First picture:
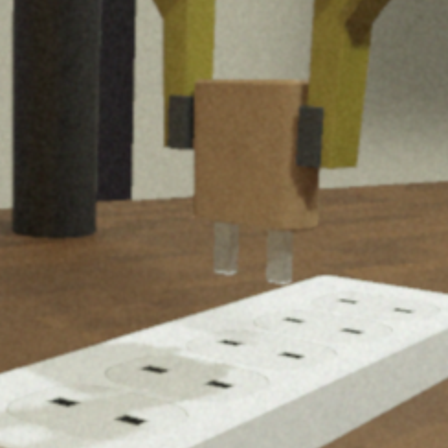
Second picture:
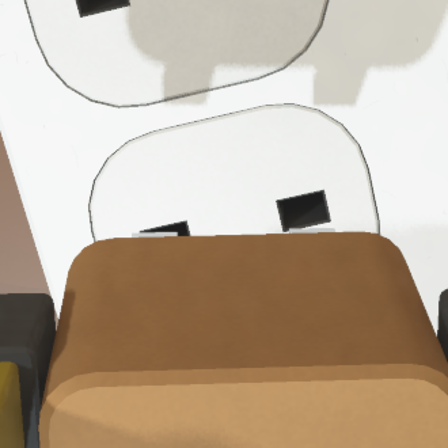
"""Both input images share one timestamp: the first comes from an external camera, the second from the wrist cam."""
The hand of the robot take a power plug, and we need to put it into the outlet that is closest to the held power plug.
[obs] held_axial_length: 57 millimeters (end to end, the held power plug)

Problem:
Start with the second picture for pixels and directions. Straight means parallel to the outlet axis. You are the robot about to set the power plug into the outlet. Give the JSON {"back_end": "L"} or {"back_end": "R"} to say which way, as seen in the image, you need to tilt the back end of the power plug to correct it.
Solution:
{"back_end": "L"}

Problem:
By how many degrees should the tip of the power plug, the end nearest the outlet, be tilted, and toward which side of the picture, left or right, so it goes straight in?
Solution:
2° to the right

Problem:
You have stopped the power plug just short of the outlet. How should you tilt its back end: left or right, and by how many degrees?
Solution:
Left, 2°

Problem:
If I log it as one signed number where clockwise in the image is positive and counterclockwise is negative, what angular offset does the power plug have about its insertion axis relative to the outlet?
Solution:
12°

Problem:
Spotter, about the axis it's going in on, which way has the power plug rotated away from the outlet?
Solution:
Clockwise

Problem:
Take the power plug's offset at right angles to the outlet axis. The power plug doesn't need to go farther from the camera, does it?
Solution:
Yes, it does.

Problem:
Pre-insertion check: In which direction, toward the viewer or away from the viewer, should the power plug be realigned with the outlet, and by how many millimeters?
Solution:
Away from the viewer, 6 mm
